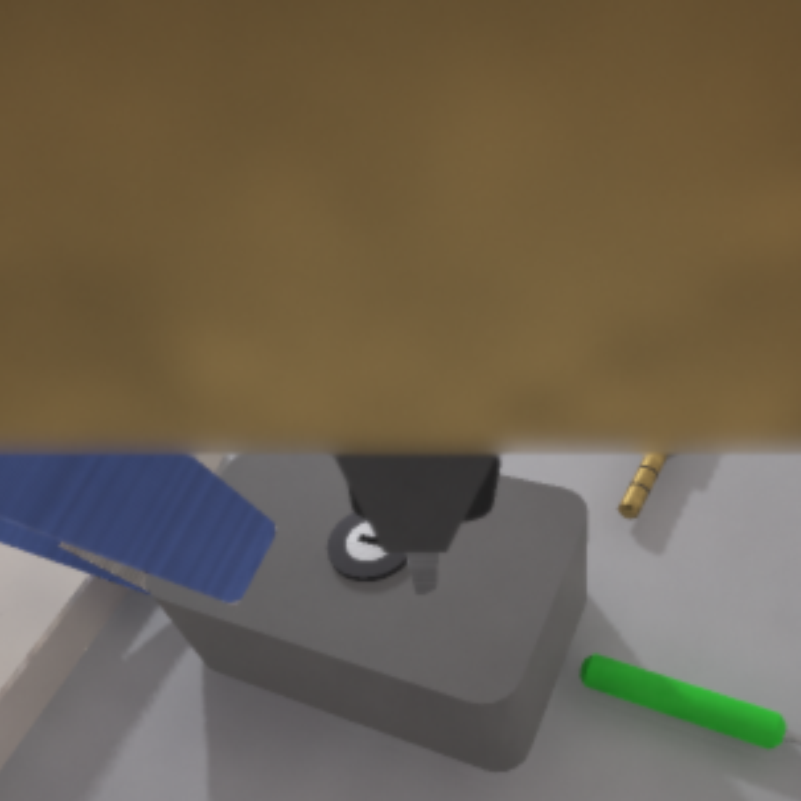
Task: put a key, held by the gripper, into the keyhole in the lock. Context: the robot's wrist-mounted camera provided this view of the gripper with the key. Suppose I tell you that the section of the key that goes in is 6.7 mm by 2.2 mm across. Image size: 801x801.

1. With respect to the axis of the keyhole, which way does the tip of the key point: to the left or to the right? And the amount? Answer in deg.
6 degrees left
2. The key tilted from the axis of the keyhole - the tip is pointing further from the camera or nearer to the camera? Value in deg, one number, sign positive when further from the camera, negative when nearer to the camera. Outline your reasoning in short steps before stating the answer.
If it were straight, the key would be seen about 37° from end-on
It's seen about 23° from end-on
Its rear end leans 37 - 23 = 14° nearer to the camera, so its tip points further from the camera
=> 14
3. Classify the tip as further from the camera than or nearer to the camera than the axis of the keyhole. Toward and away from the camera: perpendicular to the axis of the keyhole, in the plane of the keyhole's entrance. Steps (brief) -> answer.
Tip at [420, 589], keyhole at [370, 540]
Gap along the axis ≈ 11.3 mm
Pushed straight in, it lands at [428, 618]
Its miss has a component of 91.4 px nearer to the camera
Scale that way ≈ 3.3 px/mm
Offset = 91.4 / 3.3 = 27.7 mm
=> Nearer
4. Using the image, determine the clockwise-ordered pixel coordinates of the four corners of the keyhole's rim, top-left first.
[360, 533], [385, 540], [381, 547], [356, 541]
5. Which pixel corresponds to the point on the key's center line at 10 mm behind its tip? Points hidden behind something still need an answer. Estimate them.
[420, 570]
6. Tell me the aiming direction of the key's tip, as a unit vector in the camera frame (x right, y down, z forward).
[0.00, 0.42, 0.91]
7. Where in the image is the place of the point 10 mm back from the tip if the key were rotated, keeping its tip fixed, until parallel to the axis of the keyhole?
[412, 561]
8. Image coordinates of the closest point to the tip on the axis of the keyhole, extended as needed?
[360, 510]
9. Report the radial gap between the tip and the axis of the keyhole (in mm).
28.7
